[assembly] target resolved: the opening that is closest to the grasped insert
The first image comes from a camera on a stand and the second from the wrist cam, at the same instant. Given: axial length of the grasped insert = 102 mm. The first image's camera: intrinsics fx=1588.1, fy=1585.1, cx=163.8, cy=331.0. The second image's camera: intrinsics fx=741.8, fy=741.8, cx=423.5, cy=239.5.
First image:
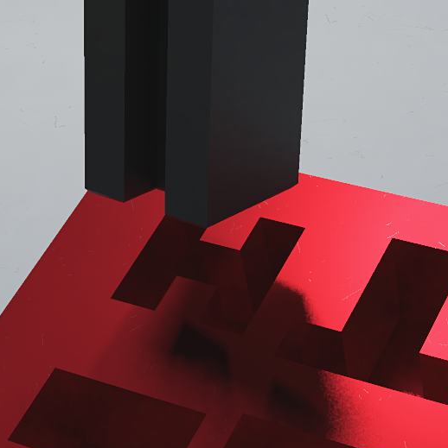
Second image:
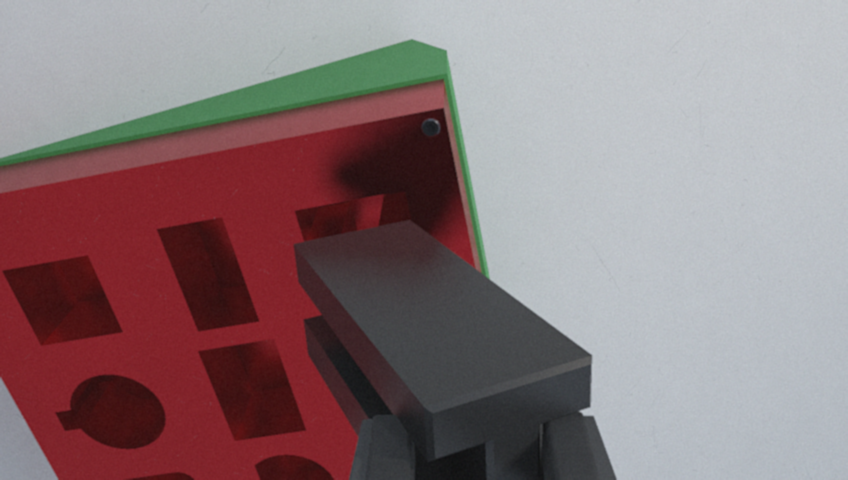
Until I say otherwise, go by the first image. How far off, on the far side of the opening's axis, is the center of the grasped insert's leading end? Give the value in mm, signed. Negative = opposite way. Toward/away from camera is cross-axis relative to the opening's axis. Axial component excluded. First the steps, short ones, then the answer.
The first image: tip at (192, 190), opening at (208, 262)
The second image: tip at (357, 286), opening at (362, 250)
Let g be the gap along the axis, d the offset away from the first image's camera, and s the offset to the right in the first image
s ≈ 0.3 mm
In the first image it looks 19.1 mm out along the axis: 0.69 g + 0.73 d = 19.1
In the second image it looks 11.8 mm out along the axis: 0.47 g - 0.77 d + 0.44 s = 11.8
Solving: g = 26.6 mm, d = 1.1 mm
Final answer: 1.1
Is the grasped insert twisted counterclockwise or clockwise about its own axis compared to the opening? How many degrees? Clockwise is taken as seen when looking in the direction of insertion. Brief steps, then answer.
Across its tip, its midline runs from (137, 173) to (249, 207)
Matched to the opening, that would run from (130, 176) to (256, 204)
So it's rolled about 9° clockwise
Final answer: Clockwise, 9°
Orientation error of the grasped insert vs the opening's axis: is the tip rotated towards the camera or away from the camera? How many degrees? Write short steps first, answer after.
If it were straight, the grasped insert would be seen about 46° from end-on
It's seen about 69° from end-on
Its back end leans 69 - 46 = 23° away from the camera, so its tip points towards the camera
Final answer: Towards, 23°
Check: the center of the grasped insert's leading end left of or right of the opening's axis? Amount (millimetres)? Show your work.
Tip at (192, 190), opening at (208, 262)
Gap along the axis ≈ 26.6 mm
Pushed straight in, it lands at (208, 259)
Its miss has a component of 1.1 px right
Scale that way ≈ 3.73 px/mm
Offset = 1.1 / 3.73 = 0.3 mm
Final answer: Right, 0.3 mm
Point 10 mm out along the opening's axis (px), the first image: (202, 237)
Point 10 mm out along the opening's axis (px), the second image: (359, 263)
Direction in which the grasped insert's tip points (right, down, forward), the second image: [-0.40, -0.31, 0.86]
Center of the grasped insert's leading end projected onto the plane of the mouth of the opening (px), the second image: (365, 248)
